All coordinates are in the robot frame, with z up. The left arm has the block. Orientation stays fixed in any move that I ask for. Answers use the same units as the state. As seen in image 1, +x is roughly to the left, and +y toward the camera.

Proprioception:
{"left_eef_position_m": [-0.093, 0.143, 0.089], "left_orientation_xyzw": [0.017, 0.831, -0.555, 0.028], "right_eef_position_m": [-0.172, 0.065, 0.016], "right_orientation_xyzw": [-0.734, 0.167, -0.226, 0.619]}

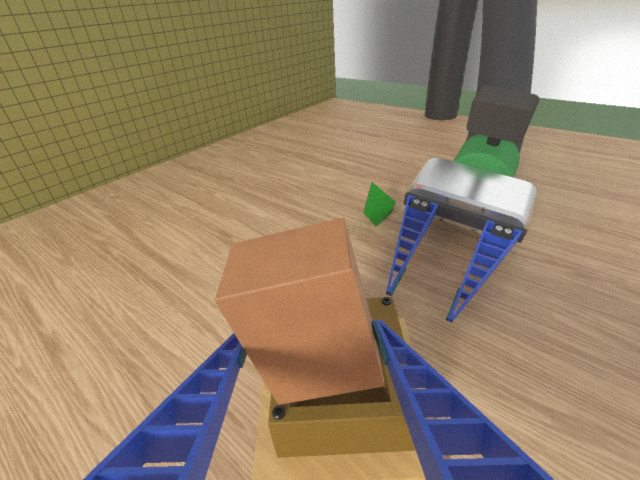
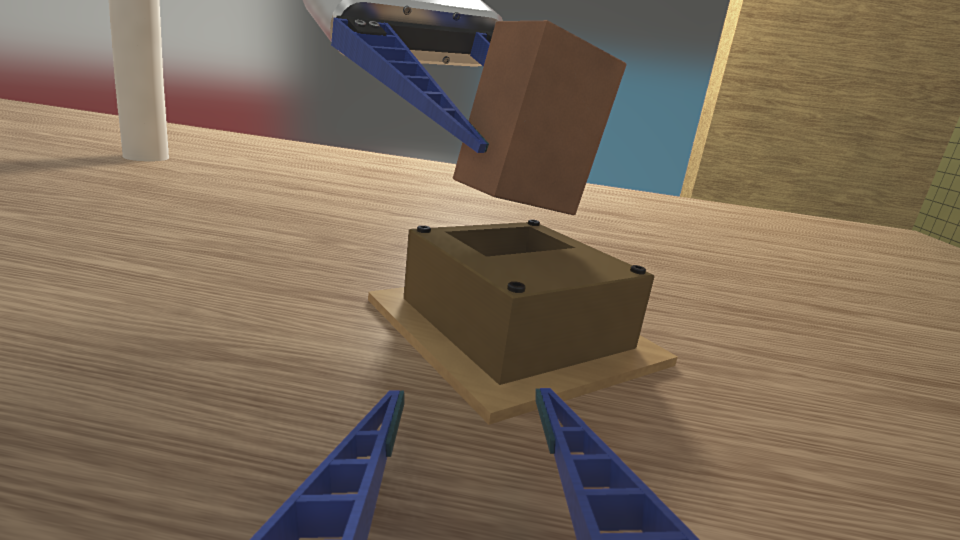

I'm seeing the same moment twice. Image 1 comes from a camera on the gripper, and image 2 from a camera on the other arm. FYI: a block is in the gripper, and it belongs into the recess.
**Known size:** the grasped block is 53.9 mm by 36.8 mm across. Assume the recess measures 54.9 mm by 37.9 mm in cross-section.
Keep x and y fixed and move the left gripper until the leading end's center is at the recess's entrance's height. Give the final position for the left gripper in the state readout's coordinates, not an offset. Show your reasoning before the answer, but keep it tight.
Now at [-0.093, 0.143, 0.089]
Move by [0.000, 0.000, -0.020]
x: -0.093 + 0.000 = -0.093
y: 0.143 + 0.000 = 0.143
z: 0.089 - 0.020 = 0.069
=> [-0.093, 0.143, 0.069]
